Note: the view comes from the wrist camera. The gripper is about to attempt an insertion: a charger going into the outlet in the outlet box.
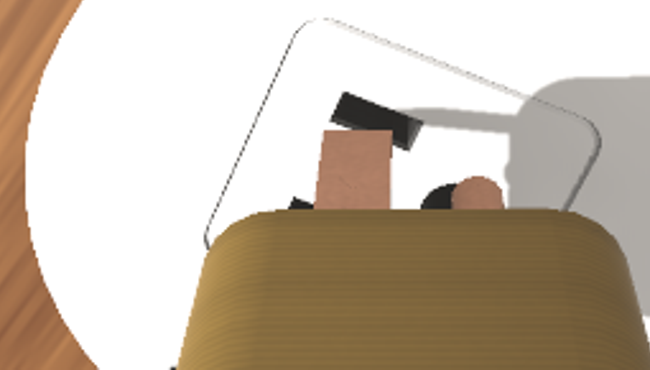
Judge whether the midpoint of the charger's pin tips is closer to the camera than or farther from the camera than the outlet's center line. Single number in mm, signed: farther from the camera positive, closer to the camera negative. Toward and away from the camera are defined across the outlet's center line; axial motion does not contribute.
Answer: -3
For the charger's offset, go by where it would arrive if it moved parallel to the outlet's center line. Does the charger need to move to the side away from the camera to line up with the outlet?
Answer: Yes
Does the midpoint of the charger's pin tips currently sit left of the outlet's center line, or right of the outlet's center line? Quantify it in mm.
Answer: right, 1 mm
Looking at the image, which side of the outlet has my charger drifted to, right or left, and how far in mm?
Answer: Right, 1 mm
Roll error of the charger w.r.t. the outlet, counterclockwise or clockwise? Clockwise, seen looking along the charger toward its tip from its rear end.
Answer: counterclockwise
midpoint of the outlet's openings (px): [399, 192]
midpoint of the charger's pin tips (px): [414, 194]
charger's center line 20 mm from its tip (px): [415, 362]
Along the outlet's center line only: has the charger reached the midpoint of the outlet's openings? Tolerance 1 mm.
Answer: no
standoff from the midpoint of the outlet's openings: 4 mm
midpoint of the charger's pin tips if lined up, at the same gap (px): [399, 220]
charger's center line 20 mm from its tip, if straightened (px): [415, 362]
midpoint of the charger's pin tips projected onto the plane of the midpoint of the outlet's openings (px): [413, 167]
